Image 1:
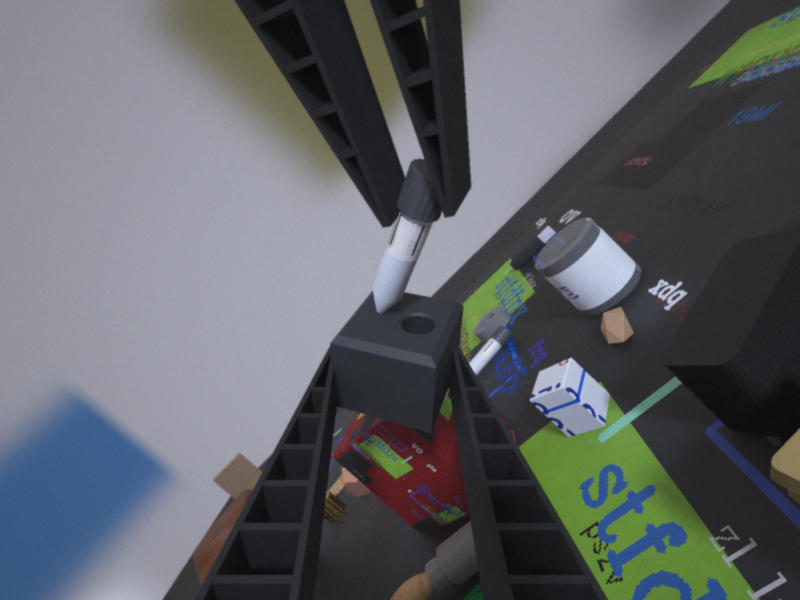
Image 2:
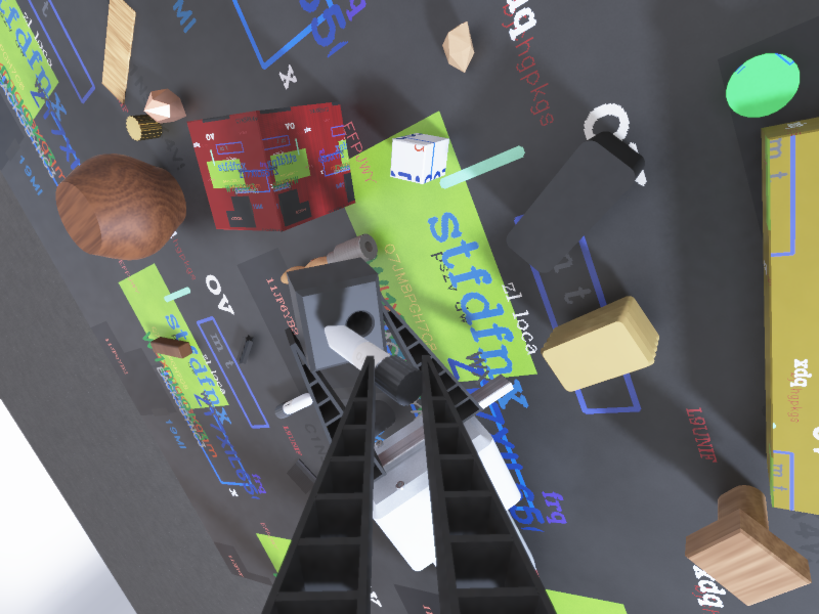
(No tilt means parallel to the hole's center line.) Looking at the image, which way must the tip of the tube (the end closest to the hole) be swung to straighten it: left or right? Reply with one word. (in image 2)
right

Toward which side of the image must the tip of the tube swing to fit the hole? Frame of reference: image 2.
Right

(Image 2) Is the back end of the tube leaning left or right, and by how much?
Right, 19°

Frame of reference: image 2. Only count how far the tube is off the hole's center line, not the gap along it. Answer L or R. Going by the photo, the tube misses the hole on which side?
L

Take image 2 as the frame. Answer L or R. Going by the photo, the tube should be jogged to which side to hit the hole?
R
